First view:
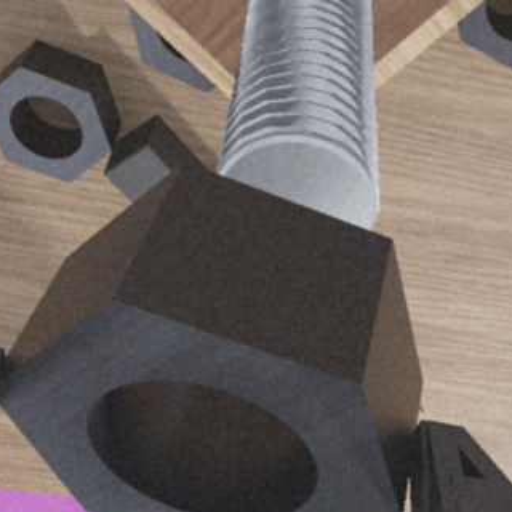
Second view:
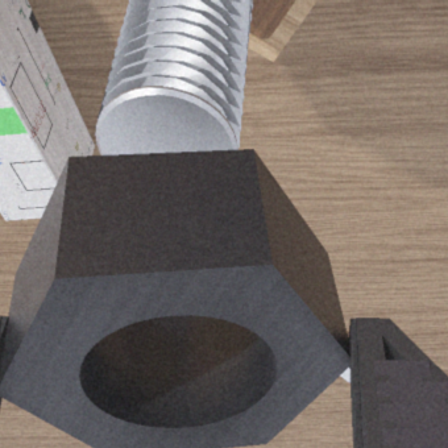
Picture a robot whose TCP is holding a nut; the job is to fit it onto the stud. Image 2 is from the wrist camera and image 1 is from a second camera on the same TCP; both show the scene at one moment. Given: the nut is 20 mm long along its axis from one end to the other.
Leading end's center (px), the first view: (251, 319)
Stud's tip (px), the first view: (295, 211)
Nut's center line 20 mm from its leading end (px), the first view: (203, 455)
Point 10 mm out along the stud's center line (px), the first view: (291, 256)
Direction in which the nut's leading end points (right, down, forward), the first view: [0.15, -0.75, 0.64]
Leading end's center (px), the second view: (176, 261)
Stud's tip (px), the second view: (167, 150)
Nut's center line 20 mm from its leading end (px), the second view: (181, 375)
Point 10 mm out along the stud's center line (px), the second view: (159, 193)
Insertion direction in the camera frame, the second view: [0.01, -0.82, 0.57]
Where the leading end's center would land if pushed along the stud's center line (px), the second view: (192, 151)
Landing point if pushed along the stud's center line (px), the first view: (265, 203)
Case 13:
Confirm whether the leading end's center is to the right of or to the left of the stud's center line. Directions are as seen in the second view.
Right
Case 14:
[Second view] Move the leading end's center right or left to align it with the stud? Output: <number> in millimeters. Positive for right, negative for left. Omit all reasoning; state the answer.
-4.1
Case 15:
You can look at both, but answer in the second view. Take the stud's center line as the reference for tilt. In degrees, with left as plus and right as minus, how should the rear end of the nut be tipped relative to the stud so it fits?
+7.2°
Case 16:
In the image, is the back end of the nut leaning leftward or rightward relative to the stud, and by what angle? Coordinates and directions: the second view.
Rightward, 7.2°
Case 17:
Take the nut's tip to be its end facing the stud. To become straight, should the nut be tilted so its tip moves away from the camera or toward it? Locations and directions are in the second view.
It should be tilted so its tip moves toward the camera.
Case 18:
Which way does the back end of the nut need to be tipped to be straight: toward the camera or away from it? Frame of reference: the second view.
The back end needs to be tipped away from the camera.
